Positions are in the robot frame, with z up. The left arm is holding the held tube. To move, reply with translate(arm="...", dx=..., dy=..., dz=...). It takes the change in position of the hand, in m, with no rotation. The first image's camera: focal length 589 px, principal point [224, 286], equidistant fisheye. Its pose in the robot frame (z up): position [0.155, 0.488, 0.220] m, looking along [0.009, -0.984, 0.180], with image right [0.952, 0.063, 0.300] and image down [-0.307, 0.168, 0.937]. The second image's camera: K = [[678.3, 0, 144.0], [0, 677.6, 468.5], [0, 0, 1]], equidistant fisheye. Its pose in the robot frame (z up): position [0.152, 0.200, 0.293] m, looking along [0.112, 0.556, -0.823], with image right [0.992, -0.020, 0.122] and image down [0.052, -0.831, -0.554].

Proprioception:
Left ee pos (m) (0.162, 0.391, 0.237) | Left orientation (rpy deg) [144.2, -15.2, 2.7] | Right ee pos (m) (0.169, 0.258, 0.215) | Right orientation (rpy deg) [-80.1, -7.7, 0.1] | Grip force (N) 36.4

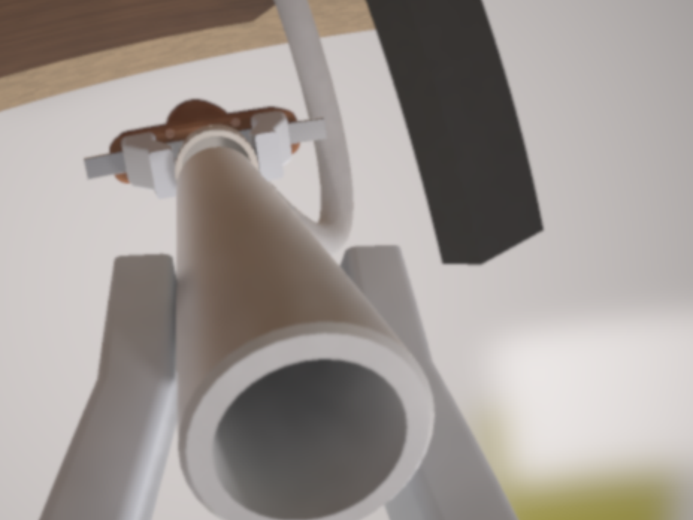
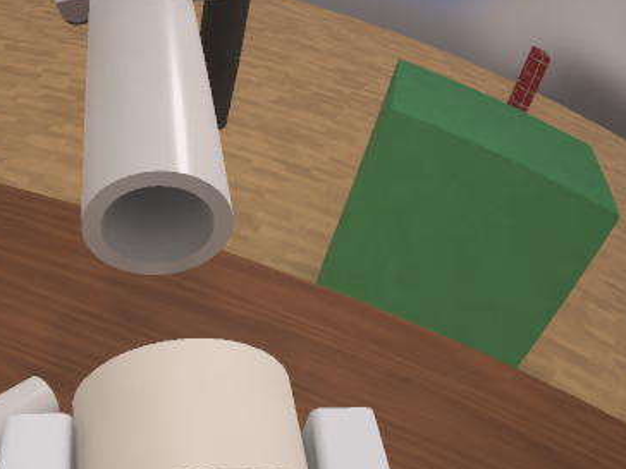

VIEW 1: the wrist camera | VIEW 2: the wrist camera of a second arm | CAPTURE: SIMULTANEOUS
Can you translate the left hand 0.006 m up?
translate(arm="left", dx=0.000, dy=0.000, dz=0.006)
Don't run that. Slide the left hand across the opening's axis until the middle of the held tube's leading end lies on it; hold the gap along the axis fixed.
translate(arm="left", dx=0.000, dy=0.000, dz=0.000)
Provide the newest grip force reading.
36.4 N
